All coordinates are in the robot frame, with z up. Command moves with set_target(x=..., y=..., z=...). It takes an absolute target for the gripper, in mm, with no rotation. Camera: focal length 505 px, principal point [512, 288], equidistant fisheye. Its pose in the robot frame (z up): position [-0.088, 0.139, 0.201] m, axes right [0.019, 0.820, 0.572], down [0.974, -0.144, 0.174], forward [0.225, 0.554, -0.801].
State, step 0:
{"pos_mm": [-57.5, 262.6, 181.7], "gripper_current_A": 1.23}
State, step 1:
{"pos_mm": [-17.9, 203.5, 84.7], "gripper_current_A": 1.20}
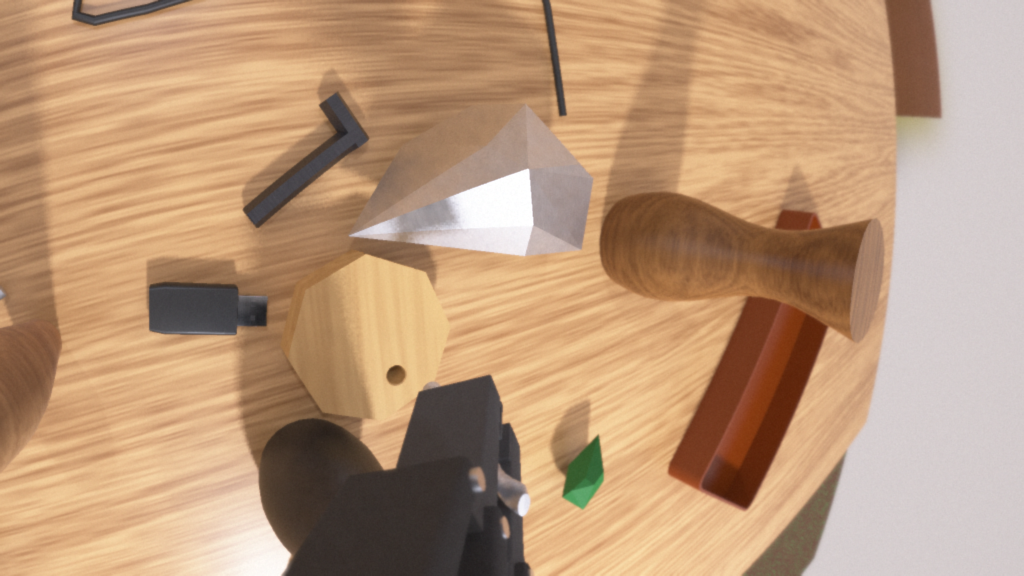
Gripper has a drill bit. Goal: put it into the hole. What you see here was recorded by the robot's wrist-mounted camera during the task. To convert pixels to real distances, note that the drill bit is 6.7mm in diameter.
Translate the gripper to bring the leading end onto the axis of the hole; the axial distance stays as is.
set_target(x=-9.0, y=206.2, z=84.7)
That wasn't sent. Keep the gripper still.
set_target(x=-17.9, y=203.5, z=84.7)
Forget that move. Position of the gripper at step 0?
[-57.5, 262.6, 181.7]
